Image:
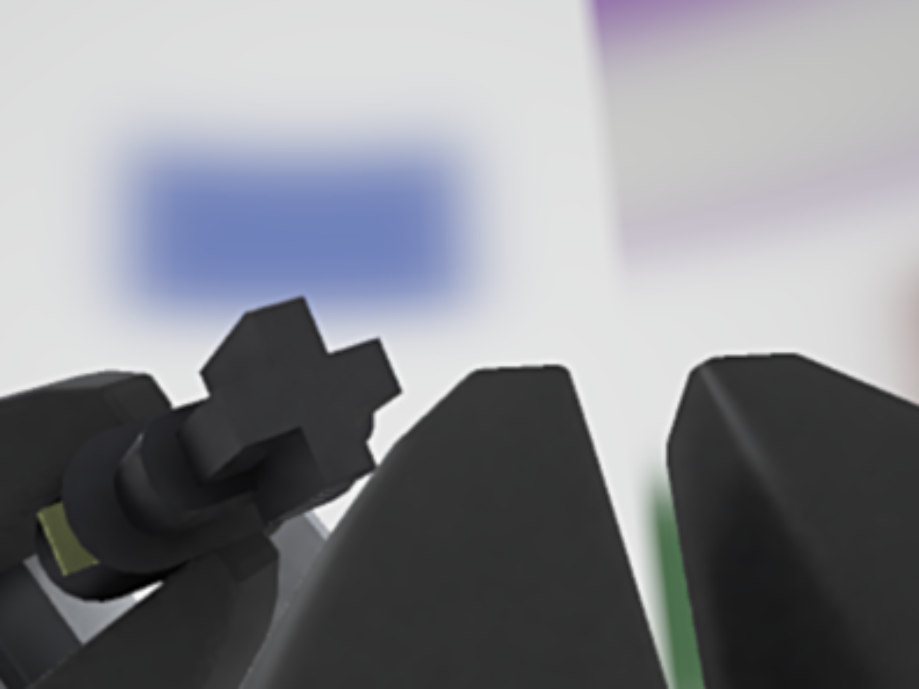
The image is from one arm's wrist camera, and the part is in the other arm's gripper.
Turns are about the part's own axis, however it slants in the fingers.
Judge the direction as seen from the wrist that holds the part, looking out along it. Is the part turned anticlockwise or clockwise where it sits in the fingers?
Anticlockwise
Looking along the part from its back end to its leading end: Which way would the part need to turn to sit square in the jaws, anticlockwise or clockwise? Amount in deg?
Clockwise, 11 degrees
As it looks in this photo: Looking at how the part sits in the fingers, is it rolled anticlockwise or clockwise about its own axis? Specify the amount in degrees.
Clockwise, 11 degrees
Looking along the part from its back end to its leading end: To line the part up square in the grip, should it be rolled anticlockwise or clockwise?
Clockwise
